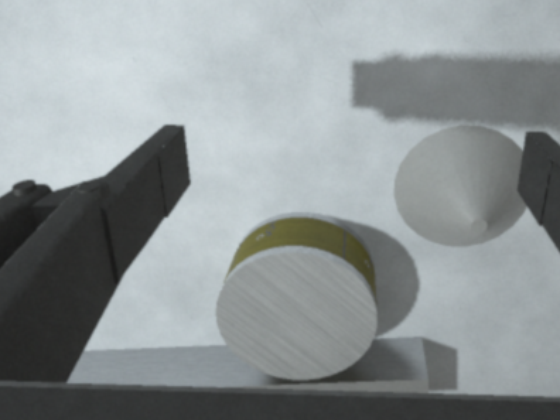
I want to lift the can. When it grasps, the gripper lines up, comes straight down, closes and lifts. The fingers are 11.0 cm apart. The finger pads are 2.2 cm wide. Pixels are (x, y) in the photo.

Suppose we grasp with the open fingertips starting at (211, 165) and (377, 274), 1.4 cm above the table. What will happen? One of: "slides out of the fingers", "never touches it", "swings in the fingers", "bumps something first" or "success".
bumps something first
